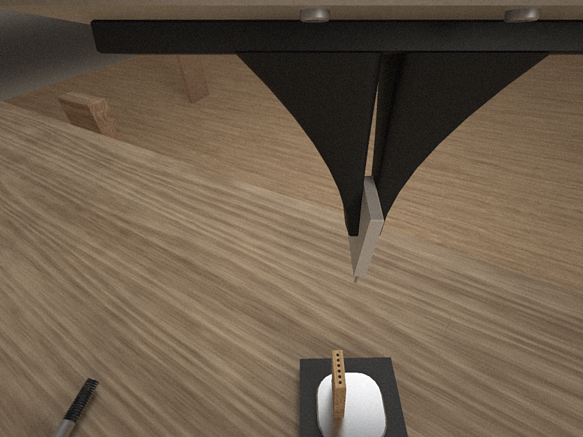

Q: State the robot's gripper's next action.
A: Tilt the grasped part's top 6° left and 8° to the far side, pivoting on its leading end. Shift the grasped part 3 mm left and 5 mm to the near side. Then guide it straight in.
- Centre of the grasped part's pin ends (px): [353, 264]
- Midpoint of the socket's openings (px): [338, 368]
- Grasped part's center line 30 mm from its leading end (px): [369, 205]
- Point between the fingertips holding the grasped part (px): [362, 231]
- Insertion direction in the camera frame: [0.08, 0.75, 0.66]
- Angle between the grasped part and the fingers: 24°
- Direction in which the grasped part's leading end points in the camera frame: [0.00, 0.64, 0.77]
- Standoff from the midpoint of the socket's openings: 67 mm
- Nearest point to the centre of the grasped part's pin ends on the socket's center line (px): [342, 276]
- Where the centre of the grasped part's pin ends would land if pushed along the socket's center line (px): [346, 358]
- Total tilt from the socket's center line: 10°
